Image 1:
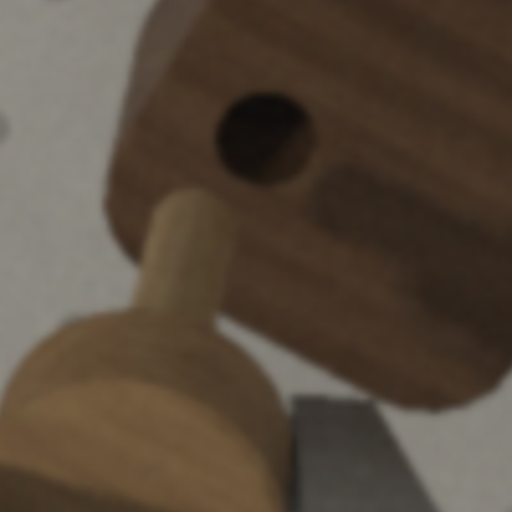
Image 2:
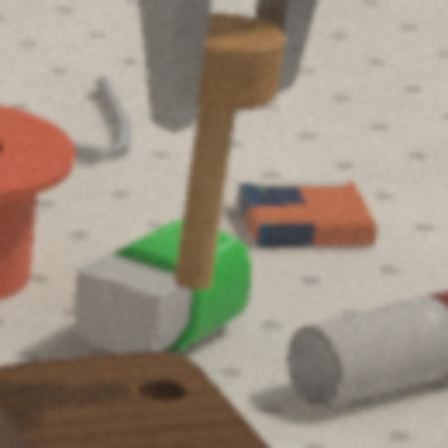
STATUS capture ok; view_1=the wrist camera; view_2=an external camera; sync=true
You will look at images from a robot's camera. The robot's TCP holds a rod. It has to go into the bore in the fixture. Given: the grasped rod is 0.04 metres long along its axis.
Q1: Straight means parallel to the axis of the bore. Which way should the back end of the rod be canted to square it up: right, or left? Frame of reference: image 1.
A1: It should be canted right.

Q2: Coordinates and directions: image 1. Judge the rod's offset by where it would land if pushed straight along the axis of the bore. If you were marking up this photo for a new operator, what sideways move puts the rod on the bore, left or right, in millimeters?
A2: Right, 5 mm

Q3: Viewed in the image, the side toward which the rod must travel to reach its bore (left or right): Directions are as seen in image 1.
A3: Right
